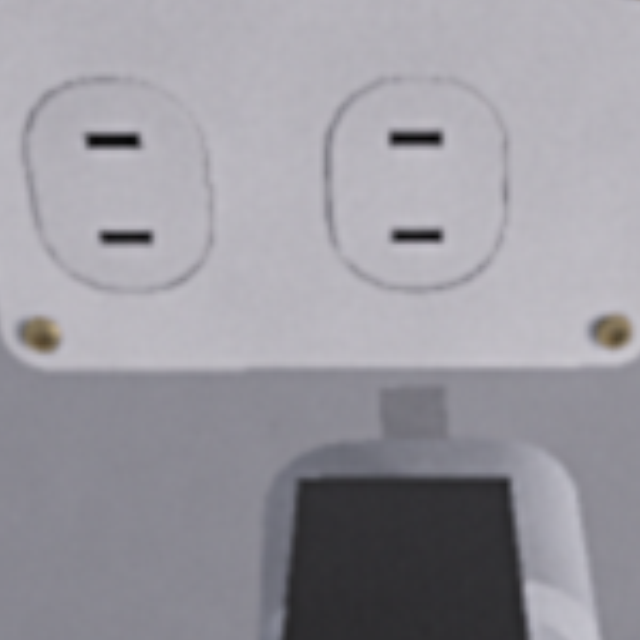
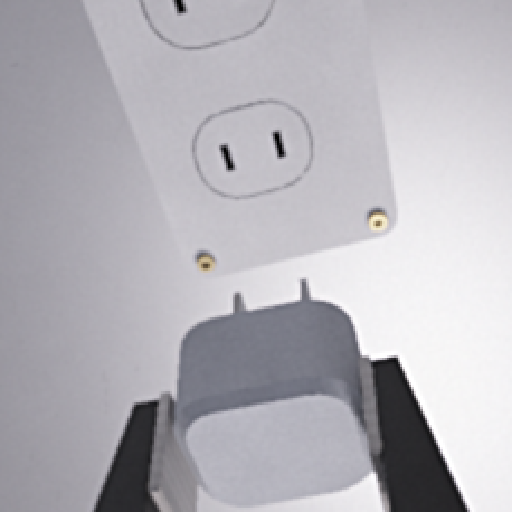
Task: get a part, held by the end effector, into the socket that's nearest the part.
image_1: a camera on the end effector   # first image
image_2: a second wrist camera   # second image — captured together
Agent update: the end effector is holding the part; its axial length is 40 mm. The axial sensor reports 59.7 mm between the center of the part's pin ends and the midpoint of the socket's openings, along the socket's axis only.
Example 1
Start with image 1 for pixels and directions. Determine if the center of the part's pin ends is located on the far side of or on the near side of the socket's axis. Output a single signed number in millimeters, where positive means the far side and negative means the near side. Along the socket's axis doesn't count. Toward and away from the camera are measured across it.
-2

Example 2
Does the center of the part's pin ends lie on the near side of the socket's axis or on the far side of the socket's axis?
near side
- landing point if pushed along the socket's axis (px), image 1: (409,173)
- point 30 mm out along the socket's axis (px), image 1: (418,310)
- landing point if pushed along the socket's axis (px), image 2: (260,145)
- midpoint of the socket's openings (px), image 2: (253,151)
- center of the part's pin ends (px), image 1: (412,445)
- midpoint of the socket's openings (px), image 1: (416,188)
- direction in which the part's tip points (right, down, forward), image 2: [-0.03, -0.75, 0.66]
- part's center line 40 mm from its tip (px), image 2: (278,454)
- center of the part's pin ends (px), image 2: (273,296)

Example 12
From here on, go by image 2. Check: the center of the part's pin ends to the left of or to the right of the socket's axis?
right
